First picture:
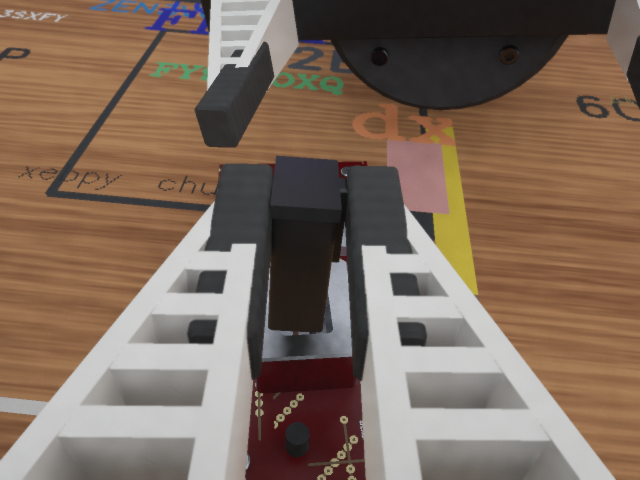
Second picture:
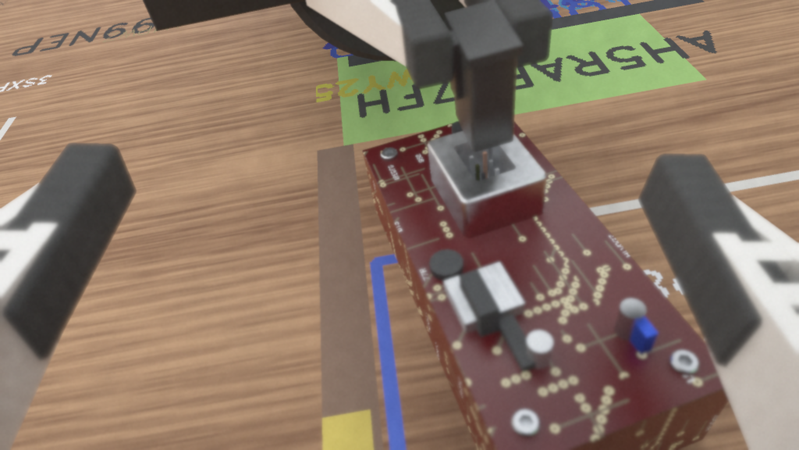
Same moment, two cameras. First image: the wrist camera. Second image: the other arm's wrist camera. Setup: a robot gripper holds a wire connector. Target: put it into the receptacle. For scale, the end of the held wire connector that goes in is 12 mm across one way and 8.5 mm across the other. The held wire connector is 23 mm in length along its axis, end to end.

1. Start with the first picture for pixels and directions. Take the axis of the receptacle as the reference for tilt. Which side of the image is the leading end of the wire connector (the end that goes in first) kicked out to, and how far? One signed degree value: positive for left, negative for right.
3°

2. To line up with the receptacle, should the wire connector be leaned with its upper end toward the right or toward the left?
Its upper end should be leaned toward the left.

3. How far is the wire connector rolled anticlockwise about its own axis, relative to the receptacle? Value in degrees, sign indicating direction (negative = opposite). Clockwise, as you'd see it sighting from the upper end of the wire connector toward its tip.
-5

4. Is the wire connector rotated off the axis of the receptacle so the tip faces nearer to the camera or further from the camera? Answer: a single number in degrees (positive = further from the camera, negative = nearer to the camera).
-9

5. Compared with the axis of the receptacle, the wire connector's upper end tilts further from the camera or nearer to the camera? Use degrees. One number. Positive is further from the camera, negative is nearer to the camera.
9

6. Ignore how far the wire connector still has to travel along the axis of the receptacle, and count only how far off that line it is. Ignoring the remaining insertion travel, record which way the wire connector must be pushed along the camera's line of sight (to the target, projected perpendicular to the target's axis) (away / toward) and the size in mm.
Away, 4 mm

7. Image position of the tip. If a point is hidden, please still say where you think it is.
(296, 305)

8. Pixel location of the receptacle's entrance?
(304, 304)

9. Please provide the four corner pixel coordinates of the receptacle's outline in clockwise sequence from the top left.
(277, 278), (325, 276), (333, 332), (280, 335)

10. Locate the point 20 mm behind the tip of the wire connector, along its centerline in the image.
(305, 200)

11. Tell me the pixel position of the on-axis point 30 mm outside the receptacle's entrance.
(309, 163)

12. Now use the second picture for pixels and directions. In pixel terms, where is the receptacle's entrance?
(484, 157)

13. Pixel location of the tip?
(483, 127)

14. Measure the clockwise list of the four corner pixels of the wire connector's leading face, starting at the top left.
(454, 113), (494, 102), (514, 142), (472, 153)

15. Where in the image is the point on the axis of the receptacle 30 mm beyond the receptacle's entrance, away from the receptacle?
(480, 13)

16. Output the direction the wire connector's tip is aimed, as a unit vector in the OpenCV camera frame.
[0.14, 0.57, 0.81]

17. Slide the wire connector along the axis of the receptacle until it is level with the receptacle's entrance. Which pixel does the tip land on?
(484, 145)

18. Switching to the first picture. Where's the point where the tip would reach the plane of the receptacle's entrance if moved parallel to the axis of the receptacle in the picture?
(296, 322)

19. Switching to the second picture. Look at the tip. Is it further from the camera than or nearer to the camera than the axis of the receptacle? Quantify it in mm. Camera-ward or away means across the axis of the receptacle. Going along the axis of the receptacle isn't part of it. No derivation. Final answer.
Further, 4 mm
